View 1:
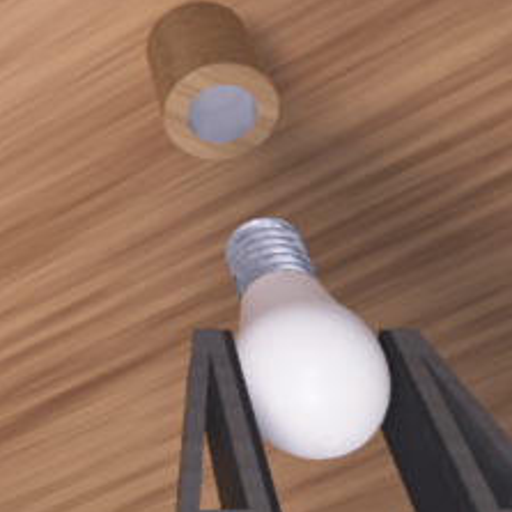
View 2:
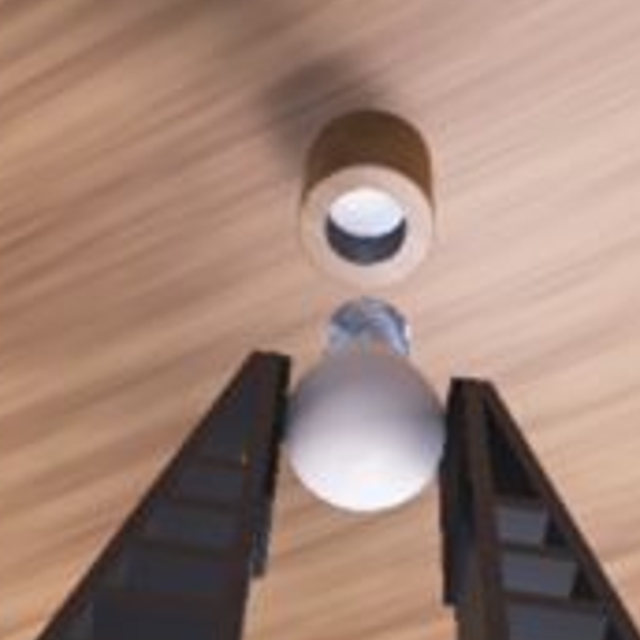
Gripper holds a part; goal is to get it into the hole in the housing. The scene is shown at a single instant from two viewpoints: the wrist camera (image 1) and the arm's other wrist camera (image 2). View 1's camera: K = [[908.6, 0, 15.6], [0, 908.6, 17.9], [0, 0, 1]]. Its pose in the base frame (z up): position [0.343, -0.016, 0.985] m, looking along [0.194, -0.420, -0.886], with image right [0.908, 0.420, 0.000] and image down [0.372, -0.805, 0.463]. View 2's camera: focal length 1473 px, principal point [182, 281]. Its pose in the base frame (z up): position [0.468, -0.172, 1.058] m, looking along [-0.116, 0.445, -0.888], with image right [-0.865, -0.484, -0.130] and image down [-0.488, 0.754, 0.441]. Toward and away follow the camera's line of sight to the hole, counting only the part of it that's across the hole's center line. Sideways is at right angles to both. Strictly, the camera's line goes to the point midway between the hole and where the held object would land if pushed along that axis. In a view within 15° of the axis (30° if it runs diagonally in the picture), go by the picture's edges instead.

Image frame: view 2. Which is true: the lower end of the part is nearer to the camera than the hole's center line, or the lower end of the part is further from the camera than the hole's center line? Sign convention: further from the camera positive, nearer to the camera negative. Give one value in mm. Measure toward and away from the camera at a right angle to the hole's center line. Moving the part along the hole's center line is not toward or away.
-0.2
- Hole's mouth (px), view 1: [221, 114]
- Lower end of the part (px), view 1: [262, 245]
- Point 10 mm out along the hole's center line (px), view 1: [232, 145]
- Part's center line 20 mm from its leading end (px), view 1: [297, 345]
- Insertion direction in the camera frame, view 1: [0.00, -0.46, 0.89]
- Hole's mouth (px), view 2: [365, 228]
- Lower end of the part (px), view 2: [367, 333]
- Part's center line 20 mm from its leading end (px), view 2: [364, 407]
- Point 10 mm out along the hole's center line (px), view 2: [364, 254]
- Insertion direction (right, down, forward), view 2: [0.13, -0.44, 0.89]
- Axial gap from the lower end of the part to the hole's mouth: 36.4 mm
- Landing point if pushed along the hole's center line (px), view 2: [371, 228]
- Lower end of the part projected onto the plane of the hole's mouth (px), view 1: [217, 115]

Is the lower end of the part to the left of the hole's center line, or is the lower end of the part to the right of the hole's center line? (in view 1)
Left

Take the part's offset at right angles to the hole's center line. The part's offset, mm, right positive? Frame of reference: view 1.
-0.9 mm
